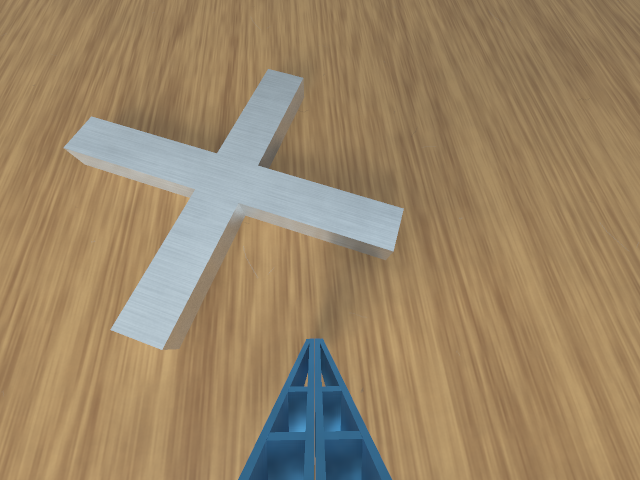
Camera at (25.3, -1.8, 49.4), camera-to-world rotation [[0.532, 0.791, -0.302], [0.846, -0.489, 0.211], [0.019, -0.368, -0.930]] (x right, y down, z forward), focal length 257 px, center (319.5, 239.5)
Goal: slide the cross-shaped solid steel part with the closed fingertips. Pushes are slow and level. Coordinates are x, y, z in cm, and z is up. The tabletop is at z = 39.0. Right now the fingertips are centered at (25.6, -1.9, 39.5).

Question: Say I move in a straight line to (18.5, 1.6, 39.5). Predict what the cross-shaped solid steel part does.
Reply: It slides, and turns counterclockwise by about 25° (seen from above).

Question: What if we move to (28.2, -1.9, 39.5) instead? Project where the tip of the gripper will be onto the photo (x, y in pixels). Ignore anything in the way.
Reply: (358, 425)

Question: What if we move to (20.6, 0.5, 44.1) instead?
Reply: (293, 129)

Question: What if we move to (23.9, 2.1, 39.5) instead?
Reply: (377, 254)
